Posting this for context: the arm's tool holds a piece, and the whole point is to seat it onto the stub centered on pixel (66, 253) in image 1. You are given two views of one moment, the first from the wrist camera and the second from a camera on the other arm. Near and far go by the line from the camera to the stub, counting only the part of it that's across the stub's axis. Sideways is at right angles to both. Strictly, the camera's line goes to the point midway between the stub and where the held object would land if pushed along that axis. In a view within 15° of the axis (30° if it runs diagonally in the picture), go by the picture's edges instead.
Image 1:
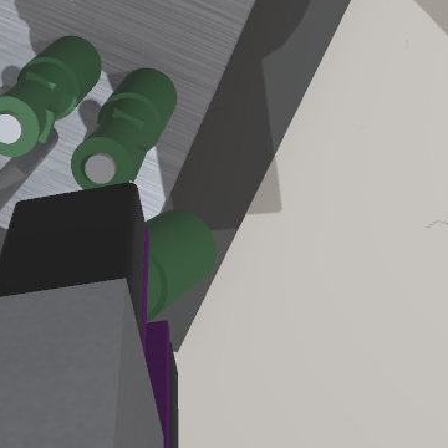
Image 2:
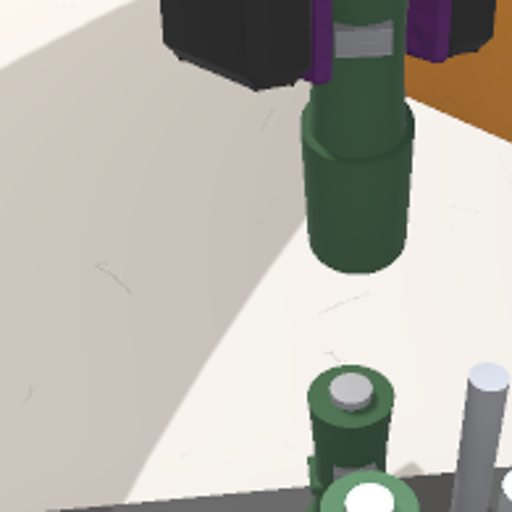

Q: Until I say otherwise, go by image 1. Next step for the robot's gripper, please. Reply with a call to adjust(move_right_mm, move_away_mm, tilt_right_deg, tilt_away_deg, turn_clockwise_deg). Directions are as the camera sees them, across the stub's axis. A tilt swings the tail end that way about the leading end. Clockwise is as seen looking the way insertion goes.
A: adjust(-17.2, 16.0, 16, 2, 0)
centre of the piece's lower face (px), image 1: [179, 248]
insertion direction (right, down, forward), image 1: [0.24, -0.42, 0.88]
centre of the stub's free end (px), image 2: [489, 376]
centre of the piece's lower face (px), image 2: [357, 236]
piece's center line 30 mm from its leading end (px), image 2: [357, 58]
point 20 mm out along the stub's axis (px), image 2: [508, 251]
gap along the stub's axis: 10.4 mm
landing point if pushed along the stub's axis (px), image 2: [356, 296]
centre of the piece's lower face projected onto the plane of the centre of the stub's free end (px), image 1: [187, 224]
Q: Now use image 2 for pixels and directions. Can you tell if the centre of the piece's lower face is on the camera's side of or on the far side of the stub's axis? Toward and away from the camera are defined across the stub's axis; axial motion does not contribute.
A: far side
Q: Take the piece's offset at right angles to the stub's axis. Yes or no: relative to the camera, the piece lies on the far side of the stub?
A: Yes
